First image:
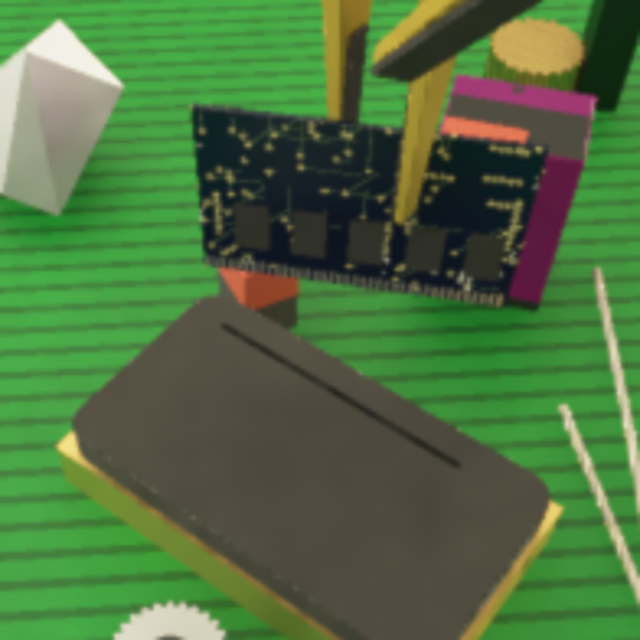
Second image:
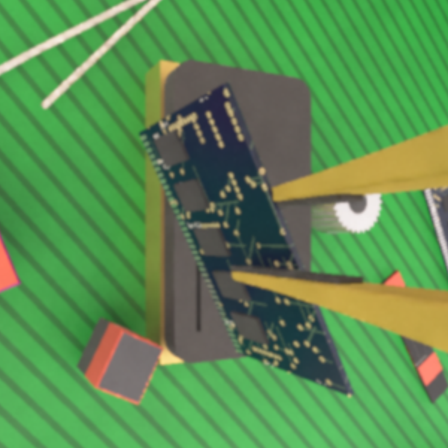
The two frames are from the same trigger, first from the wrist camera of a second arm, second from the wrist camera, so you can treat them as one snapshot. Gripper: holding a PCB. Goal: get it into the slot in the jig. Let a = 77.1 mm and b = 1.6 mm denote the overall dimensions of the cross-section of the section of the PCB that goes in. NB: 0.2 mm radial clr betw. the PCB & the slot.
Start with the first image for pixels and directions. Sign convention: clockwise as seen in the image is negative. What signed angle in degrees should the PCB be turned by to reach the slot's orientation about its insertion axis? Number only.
-26.6
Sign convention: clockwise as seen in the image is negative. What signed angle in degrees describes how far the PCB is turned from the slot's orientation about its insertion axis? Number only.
26.6
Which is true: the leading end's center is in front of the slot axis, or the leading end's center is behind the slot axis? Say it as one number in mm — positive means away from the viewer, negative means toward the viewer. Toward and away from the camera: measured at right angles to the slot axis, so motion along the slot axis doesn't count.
15.8
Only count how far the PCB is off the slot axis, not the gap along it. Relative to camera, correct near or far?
Near
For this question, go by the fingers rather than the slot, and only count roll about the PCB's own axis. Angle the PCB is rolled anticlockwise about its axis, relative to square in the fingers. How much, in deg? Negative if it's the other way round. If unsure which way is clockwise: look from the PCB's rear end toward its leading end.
26.6
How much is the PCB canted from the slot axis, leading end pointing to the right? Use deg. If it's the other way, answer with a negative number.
0.6
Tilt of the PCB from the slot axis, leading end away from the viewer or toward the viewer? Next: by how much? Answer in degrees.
1.2 deg away
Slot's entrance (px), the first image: (334,391)
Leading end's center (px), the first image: (352,284)
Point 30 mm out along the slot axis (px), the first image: (341,315)
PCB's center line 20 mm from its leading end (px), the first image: (357,227)
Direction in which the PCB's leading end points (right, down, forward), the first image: [0.02, 0.55, 0.83]
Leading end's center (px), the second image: (191,246)
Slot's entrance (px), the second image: (198,228)
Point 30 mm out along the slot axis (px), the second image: (240,226)
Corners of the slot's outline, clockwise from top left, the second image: (196,127), (201,128), (201,328), (196,328)
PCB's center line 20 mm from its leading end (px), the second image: (224,247)
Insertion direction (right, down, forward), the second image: [-0.41, 0.00, 0.91]
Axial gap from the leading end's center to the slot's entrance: 24.7 mm
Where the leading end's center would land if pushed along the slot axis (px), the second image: (162,245)
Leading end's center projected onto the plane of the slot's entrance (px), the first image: (346,347)
